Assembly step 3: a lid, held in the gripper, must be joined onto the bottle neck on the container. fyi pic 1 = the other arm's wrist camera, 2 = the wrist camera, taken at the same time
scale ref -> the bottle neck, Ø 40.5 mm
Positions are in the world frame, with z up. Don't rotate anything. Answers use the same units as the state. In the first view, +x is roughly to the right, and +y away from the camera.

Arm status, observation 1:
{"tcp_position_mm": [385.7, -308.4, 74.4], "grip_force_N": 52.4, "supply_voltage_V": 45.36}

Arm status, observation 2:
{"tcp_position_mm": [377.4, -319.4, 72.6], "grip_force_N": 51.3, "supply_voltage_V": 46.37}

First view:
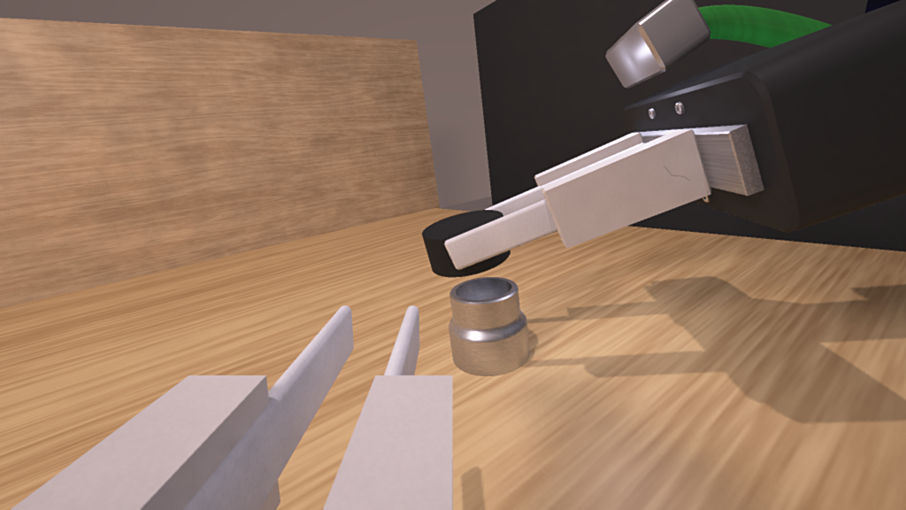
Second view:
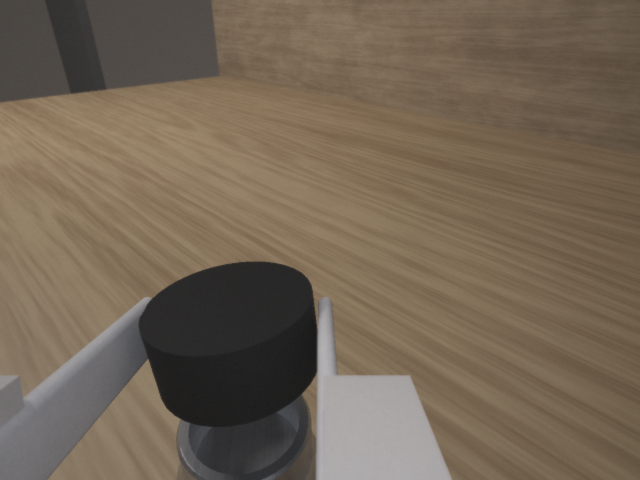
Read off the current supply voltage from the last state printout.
46.37 V
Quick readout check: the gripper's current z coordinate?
72.6 mm
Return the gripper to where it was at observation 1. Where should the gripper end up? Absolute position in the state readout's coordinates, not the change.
[385.7, -308.4, 74.4]
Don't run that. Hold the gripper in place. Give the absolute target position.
[377.4, -319.4, 72.6]
